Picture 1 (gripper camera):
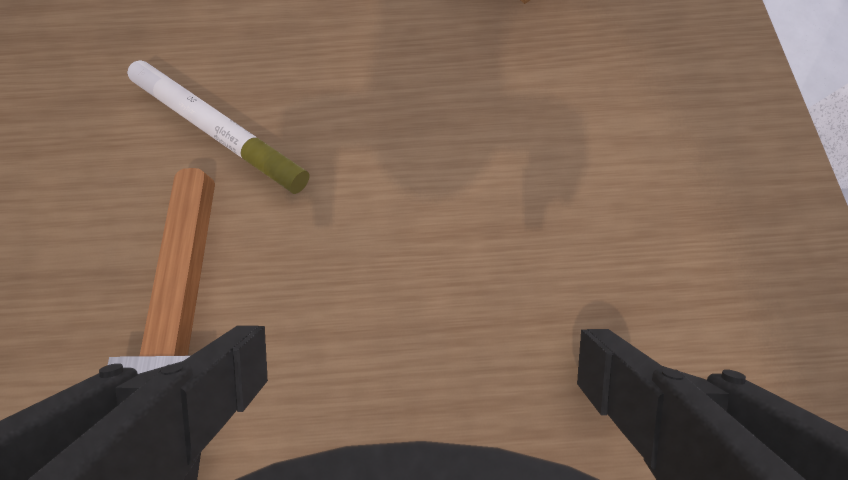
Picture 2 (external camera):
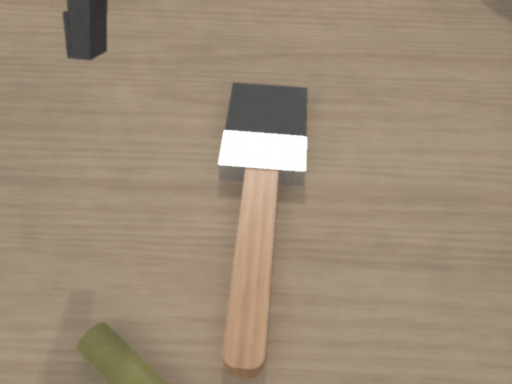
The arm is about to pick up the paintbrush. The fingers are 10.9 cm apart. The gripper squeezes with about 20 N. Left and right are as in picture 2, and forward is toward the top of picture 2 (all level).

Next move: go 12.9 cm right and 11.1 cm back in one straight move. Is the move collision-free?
Yes
